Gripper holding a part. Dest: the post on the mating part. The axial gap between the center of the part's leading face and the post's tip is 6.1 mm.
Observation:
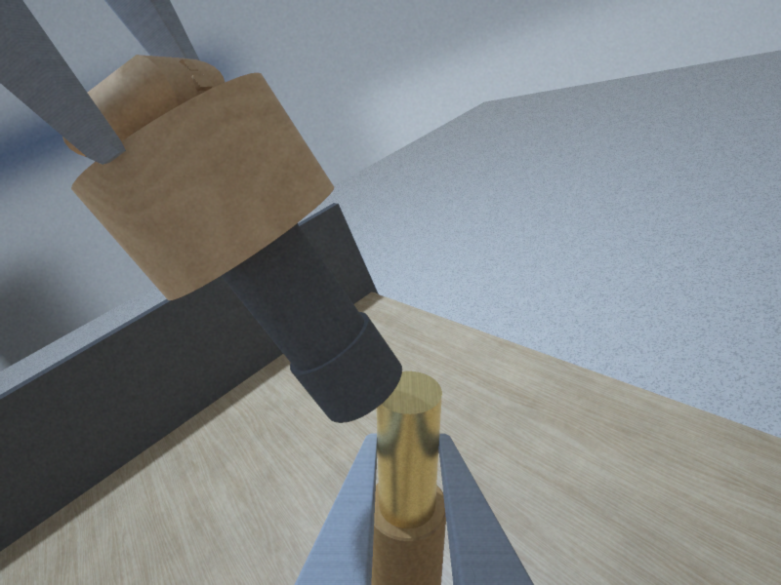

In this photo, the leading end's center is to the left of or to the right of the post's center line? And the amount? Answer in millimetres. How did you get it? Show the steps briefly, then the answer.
Leading end at (364, 389), post at (409, 391)
Gap along the axis ≈ 6.1 mm
Pushed straight on, it lands at (365, 406)
Its miss has a component of 43.8 px to the left
Scale that way ≈ 3.59 px/mm
Offset = 43.8 / 3.59 = 12.2 mm
Final answer: left, 12.2 mm

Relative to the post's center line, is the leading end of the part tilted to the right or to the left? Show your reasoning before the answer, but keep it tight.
Leading end at (364, 389)
50 mm back along its center line: (248, 234)
If it were straight, that would be at (357, 208)
The difference has a component of 114.3 px to the left
At about 4.49 px/mm, that's 114.3 / 4.49 = 25.5 mm
Its rear end leans asin(25.5 / 50) = 31° that way, so its leading end points to the right
Final answer: right

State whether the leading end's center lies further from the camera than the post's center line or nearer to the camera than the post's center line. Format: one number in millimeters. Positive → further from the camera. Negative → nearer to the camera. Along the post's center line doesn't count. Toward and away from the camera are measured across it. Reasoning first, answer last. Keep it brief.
Leading end at (364, 389), post at (409, 391)
Gap along the axis ≈ 6.1 mm
Pushed straight on, it lands at (365, 406)
Its miss has a component of 15.1 px nearer to the camera
Scale that way ≈ 2.38 px/mm
Offset = 15.1 / 2.38 = 6.3 mm
Final answer: -6.3

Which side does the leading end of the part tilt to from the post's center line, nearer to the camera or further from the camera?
nearer

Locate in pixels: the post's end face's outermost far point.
(407, 371)

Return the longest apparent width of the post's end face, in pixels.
66 px

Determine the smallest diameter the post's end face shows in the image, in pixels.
43 px

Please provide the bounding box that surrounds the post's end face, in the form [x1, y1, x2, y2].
[376, 371, 442, 413]

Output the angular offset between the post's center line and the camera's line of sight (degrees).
50°

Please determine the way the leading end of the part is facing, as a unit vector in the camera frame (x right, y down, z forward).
[0.51, 0.78, 0.35]

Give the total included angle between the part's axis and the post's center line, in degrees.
31°
